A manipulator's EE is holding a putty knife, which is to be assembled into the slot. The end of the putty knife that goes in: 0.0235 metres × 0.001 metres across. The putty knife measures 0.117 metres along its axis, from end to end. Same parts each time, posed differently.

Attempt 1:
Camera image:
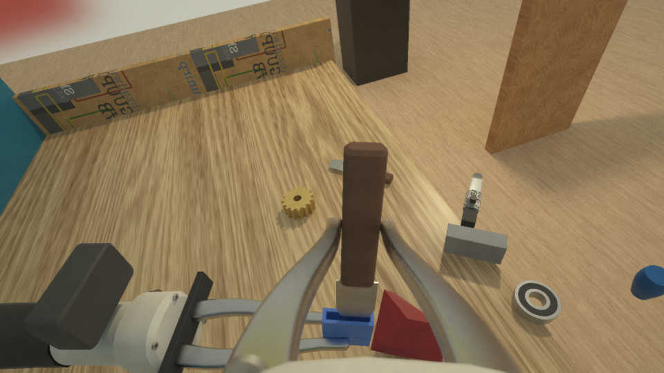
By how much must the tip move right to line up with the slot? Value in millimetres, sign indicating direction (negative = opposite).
-4
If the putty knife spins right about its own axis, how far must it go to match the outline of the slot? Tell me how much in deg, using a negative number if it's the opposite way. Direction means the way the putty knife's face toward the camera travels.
0
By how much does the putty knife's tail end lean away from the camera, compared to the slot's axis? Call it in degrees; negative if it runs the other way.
13
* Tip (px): x=354, y=316
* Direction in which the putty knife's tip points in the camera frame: [0.00, 0.84, 0.54]

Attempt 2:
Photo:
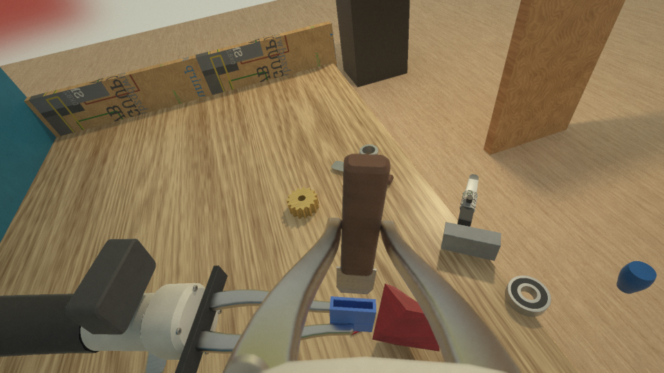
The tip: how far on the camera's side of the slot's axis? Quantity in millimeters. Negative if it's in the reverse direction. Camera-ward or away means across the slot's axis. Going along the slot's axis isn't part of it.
0
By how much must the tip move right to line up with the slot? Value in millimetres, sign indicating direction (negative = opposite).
0
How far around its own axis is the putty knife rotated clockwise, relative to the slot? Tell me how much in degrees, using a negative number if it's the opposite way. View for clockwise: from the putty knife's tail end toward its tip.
0
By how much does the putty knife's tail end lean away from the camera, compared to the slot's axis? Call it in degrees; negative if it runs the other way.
0
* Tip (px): x=354, y=293
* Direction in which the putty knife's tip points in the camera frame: [0.00, 0.70, 0.72]

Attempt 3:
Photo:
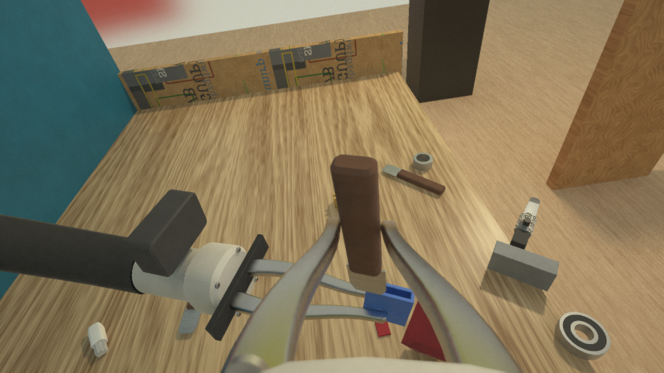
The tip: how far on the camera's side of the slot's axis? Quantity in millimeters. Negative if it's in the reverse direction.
7
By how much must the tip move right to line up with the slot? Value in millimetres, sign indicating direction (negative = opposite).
14
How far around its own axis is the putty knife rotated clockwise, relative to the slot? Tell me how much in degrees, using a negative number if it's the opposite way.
1
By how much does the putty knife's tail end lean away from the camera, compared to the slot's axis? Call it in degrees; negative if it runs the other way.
-5
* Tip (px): x=368, y=291
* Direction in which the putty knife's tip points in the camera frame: [0.13, 0.68, 0.72]

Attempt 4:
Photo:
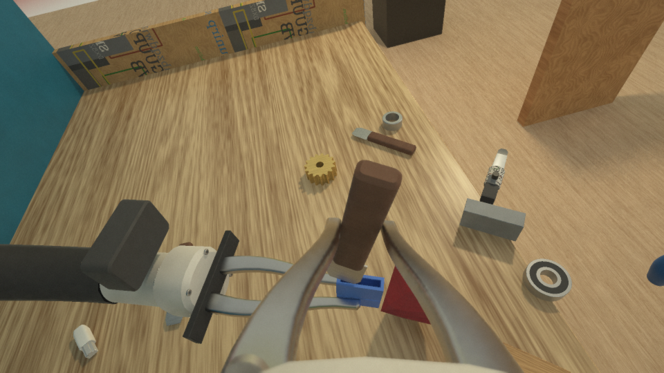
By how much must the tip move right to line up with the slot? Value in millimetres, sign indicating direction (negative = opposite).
12
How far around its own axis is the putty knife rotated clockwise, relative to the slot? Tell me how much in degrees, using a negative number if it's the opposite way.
8
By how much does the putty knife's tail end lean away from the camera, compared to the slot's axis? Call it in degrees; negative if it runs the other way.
0
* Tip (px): x=341, y=279
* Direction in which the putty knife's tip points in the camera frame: [-0.10, 0.60, 0.80]

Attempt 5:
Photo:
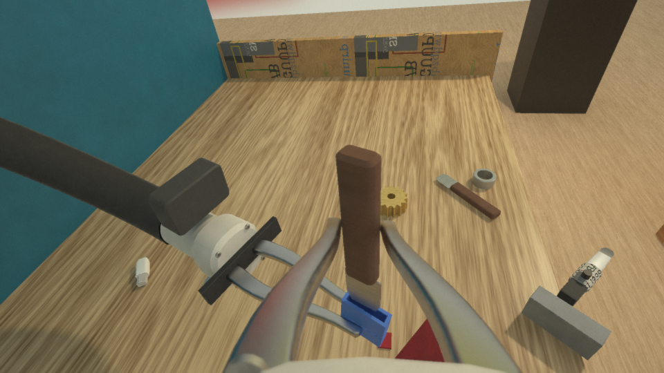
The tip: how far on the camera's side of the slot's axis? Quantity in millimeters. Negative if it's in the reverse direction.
-1
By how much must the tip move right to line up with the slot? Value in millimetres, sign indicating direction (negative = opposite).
2
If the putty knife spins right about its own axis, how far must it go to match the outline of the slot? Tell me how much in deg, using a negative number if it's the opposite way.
-1
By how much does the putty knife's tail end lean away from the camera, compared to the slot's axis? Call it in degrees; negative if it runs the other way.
5
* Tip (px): x=363, y=304
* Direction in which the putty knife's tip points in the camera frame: [0.08, 0.77, 0.63]

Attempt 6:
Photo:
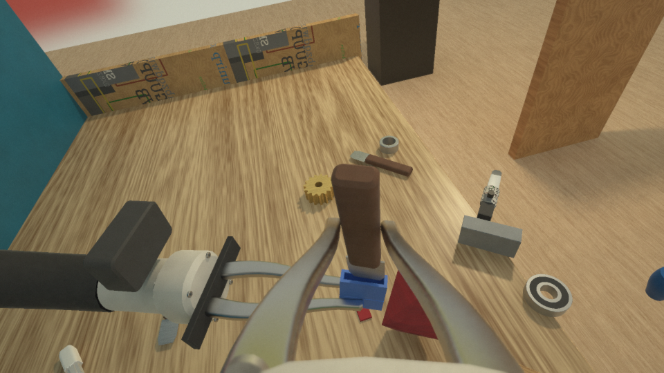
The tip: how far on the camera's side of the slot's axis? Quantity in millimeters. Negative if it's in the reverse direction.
0
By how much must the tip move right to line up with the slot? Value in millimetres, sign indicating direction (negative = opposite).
-2
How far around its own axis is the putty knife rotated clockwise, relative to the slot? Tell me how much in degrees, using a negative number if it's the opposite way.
4
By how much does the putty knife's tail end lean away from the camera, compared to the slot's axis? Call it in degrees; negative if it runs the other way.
-10
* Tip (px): x=367, y=277
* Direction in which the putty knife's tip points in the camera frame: [0.13, 0.58, 0.80]

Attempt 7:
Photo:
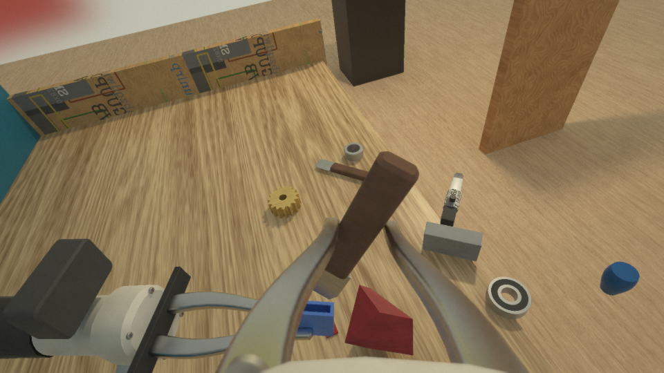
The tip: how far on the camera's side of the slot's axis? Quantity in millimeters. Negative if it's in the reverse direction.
-4
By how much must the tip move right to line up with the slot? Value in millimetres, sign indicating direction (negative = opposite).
-6
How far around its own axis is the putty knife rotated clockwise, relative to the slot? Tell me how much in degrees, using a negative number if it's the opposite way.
18
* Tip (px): x=317, y=292
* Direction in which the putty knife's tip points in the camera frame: [-0.32, 0.68, 0.66]
